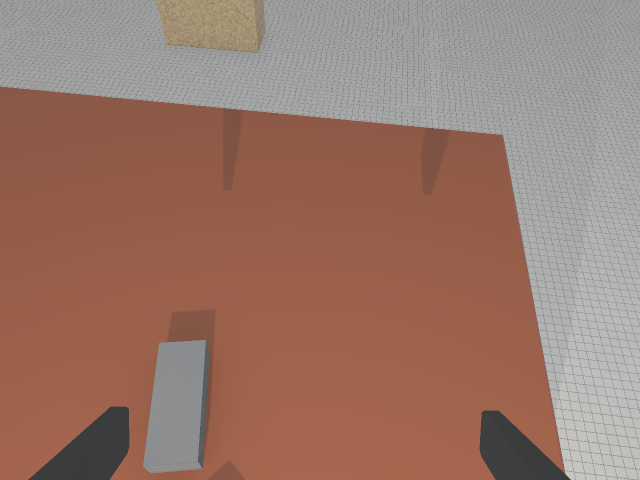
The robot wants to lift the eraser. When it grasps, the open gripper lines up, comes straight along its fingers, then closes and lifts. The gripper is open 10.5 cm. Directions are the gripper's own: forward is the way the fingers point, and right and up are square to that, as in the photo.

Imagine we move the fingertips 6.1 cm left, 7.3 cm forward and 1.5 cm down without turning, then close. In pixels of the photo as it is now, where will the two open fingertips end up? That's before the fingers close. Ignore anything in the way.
[52, 376] and [287, 379]

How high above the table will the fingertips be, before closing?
2.9 cm

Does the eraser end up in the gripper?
No

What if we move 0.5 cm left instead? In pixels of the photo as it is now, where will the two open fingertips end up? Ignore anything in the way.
[110, 426] and [462, 430]
